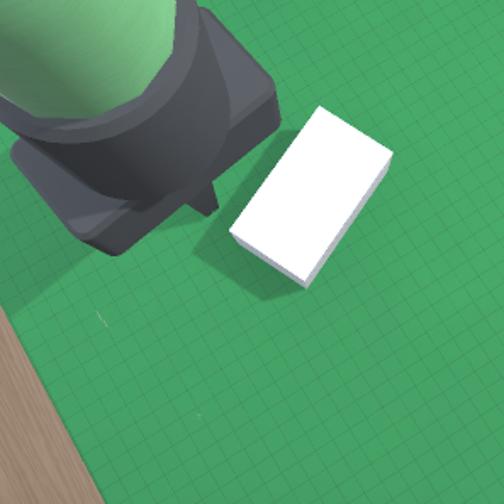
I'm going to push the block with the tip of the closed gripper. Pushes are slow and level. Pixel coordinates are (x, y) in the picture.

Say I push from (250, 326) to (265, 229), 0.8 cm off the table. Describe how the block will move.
It slides, and turns clockwise by about 15° (seen from above).
